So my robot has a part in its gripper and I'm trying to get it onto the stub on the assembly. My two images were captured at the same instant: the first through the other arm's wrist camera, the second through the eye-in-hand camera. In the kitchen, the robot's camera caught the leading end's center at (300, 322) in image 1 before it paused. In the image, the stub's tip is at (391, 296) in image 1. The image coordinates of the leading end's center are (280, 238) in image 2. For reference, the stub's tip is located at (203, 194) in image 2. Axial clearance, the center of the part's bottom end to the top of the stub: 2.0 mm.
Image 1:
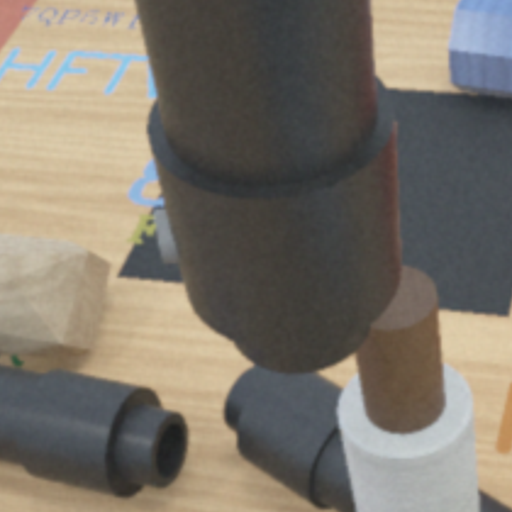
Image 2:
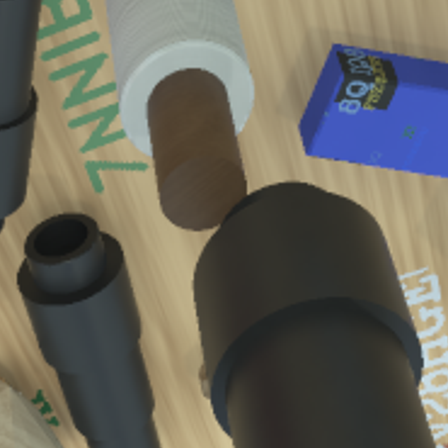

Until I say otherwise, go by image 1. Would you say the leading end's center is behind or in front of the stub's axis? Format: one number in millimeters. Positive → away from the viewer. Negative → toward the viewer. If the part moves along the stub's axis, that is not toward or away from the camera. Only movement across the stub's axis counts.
-3.9

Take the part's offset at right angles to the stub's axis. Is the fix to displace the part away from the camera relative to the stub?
Yes

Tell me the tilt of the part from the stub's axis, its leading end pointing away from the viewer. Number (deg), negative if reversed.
2

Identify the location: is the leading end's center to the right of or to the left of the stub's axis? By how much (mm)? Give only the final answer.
11.2 mm left

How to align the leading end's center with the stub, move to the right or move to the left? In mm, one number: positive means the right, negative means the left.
11.2

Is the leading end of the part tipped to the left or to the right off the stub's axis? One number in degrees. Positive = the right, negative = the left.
-3

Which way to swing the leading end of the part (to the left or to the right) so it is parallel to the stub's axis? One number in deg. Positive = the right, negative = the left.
3
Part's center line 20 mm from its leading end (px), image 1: (281, 188)
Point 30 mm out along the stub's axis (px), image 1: (363, 82)
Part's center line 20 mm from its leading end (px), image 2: (303, 335)
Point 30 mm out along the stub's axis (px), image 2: (232, 355)
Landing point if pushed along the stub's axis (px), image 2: (277, 228)
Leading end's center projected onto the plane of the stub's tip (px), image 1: (303, 334)

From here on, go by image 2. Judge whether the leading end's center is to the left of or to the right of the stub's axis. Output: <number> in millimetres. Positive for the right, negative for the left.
8.3

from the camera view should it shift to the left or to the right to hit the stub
to the left
